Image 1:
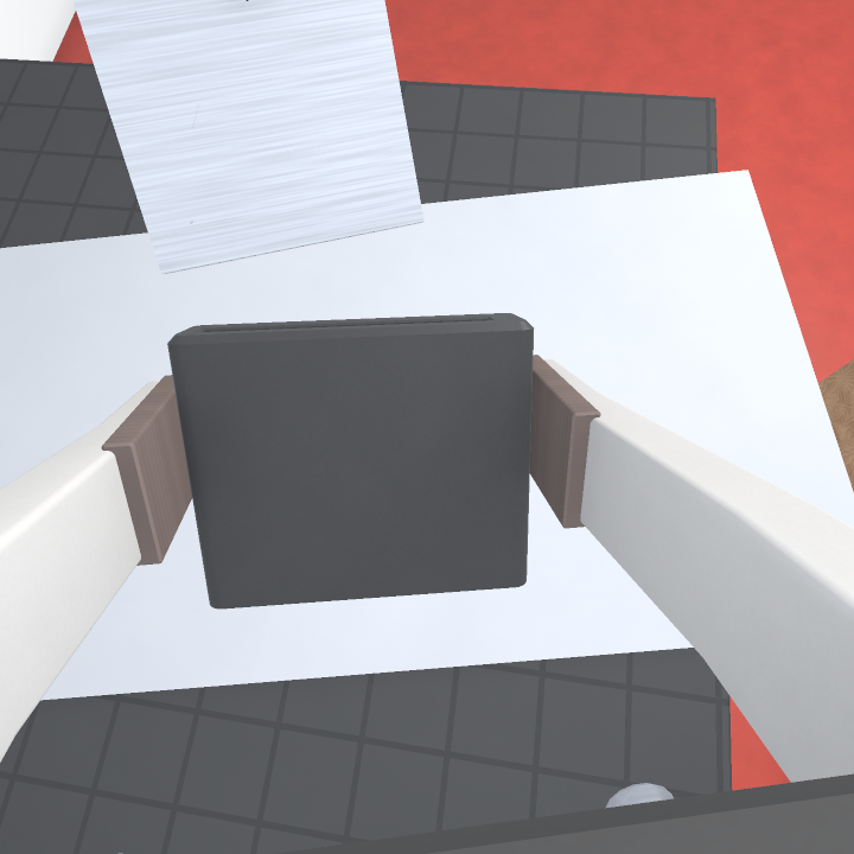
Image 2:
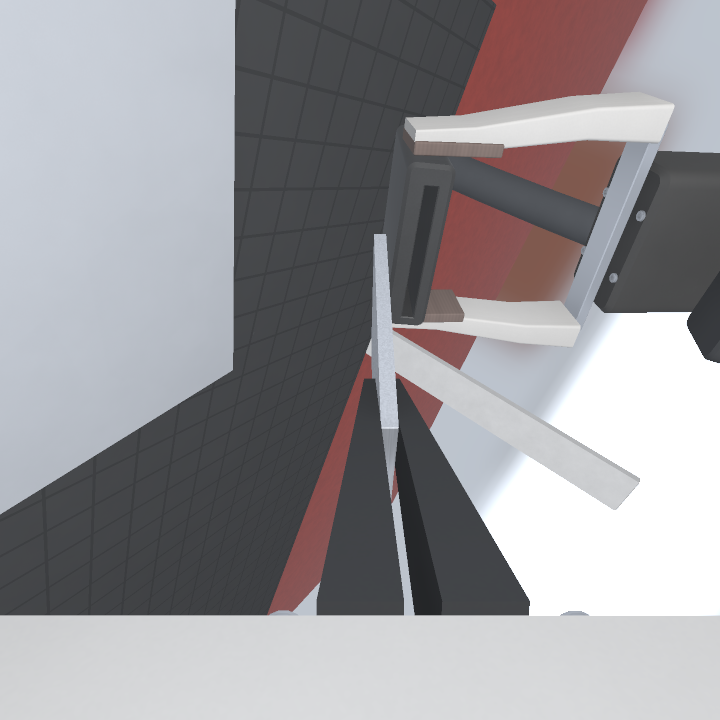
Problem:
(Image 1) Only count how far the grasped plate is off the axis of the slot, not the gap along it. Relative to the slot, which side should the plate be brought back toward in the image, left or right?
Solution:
Right
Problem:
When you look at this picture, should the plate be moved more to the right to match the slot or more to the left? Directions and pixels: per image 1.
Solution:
right
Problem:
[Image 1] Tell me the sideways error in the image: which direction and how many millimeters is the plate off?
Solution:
Left, 10.7 mm
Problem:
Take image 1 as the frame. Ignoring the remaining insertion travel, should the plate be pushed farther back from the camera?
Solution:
No.
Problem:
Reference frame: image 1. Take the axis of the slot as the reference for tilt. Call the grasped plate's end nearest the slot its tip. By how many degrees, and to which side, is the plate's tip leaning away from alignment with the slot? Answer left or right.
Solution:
9 degrees, right
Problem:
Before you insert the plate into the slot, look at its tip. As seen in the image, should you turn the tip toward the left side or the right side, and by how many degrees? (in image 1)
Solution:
The left side, 9 degrees
